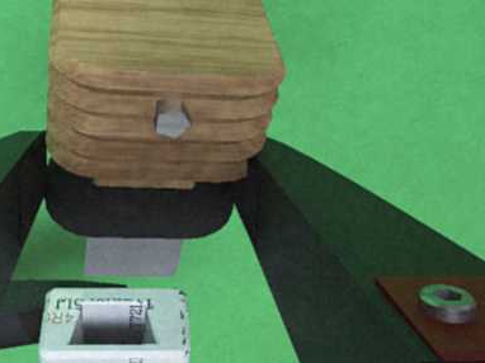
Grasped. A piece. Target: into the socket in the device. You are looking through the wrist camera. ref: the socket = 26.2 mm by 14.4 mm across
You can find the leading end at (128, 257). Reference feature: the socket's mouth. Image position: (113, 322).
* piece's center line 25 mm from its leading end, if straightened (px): (130, 193)
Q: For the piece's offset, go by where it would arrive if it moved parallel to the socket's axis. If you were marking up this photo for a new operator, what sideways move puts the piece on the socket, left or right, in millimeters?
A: Left, 4 mm
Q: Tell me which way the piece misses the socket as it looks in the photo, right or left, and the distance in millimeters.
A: Right, 4 millimeters
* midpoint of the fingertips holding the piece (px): (138, 160)
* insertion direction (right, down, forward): [-0.06, 0.81, 0.58]
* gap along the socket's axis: 25 mm
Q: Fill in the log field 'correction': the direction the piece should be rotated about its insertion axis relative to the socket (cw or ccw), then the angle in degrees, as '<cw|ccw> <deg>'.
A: cw 3
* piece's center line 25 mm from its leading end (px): (137, 198)
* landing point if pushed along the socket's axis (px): (127, 312)
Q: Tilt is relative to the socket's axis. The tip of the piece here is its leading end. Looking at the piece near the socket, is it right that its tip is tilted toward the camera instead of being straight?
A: No
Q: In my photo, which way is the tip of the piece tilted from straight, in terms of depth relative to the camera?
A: Away from the camera
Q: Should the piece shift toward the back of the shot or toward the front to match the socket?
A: Toward the front
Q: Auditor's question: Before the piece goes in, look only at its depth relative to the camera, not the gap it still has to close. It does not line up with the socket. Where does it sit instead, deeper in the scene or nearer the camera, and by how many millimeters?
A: Deeper in the scene, 4 mm
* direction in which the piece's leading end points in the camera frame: [-0.14, 0.77, 0.63]
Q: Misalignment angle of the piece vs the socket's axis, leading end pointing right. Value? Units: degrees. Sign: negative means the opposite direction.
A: -5
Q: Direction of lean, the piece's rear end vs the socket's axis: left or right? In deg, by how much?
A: right, 5 degrees
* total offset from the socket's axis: 6 mm
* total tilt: 6 degrees
